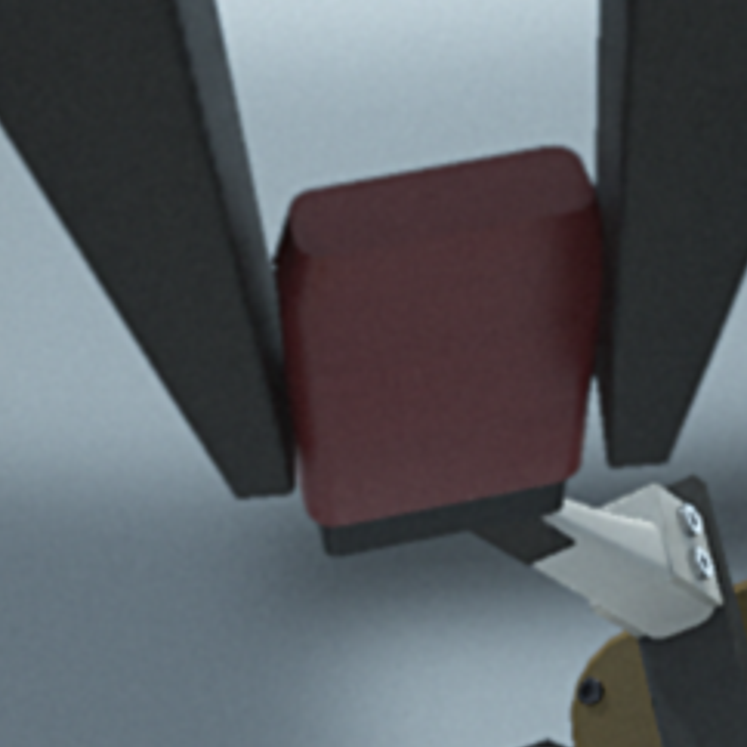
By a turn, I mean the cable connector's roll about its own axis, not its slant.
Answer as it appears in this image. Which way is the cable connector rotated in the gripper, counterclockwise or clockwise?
counterclockwise
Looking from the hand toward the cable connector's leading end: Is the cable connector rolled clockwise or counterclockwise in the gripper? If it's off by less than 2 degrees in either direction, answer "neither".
counterclockwise
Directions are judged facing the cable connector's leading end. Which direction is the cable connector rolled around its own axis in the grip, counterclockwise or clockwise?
clockwise
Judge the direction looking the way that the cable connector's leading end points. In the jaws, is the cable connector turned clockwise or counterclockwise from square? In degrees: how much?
11 degrees counterclockwise
